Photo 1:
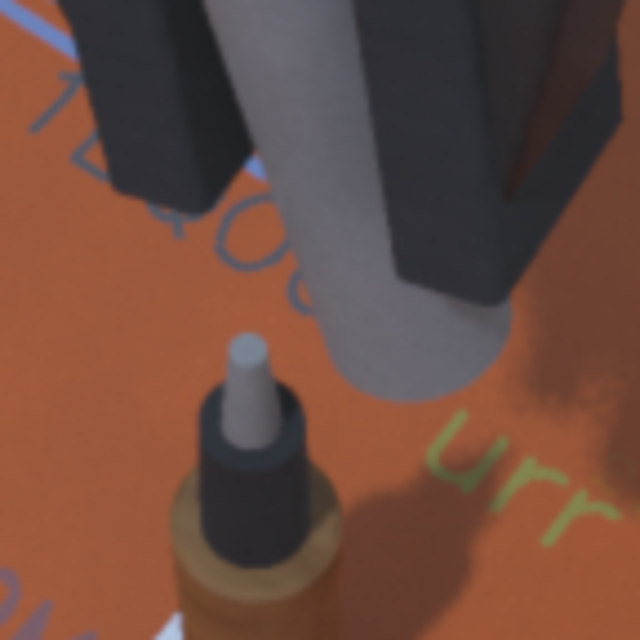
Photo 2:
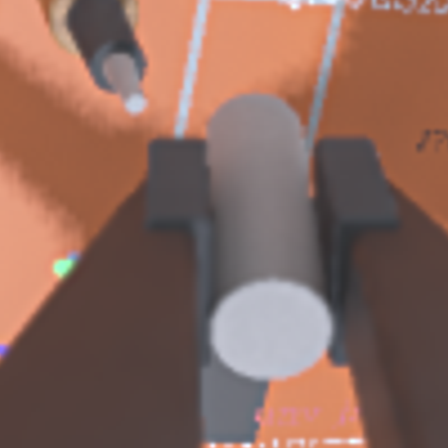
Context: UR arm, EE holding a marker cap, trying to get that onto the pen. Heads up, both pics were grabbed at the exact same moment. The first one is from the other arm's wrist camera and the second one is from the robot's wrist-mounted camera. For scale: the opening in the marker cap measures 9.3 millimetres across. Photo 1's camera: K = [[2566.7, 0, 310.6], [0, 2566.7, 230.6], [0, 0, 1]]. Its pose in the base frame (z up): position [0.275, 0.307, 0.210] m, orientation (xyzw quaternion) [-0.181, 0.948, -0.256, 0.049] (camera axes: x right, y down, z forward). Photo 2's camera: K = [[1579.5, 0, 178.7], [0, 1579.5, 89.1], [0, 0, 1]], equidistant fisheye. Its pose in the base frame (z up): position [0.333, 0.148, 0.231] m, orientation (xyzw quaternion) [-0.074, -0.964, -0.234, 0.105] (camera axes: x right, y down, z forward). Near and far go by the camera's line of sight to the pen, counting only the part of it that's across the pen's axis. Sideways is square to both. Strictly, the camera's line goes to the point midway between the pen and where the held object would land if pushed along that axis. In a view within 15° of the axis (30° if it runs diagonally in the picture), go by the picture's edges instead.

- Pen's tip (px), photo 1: (248, 350)
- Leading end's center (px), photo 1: (418, 324)
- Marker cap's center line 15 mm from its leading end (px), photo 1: (371, 168)
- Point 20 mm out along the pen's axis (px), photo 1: (240, 187)
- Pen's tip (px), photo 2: (136, 104)
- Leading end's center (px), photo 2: (253, 135)
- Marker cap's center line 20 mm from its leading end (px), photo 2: (261, 223)
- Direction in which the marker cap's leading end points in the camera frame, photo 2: [0.00, -0.43, 0.90]
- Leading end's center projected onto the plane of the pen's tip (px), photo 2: (226, 89)
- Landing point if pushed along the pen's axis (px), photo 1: (411, 415)
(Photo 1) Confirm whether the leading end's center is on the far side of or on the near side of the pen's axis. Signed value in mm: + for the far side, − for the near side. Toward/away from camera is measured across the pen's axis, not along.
-4.5
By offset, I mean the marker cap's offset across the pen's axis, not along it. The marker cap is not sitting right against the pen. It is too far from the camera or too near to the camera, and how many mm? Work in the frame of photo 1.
Too near to the camera, by 4.5 mm.
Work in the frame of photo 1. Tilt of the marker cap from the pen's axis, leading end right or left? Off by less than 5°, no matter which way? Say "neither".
Right
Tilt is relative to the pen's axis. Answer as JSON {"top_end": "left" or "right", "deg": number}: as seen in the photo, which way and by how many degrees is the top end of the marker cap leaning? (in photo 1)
{"top_end": "left", "deg": 12}
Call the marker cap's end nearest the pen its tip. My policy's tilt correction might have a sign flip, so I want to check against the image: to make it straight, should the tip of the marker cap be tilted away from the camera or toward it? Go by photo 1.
The tip should be tilted away from the camera.
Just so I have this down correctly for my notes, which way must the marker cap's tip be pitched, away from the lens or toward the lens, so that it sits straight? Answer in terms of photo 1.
Away
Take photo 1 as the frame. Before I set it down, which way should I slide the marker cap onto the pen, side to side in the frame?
Left
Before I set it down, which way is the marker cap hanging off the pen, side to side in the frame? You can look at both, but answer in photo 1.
Right
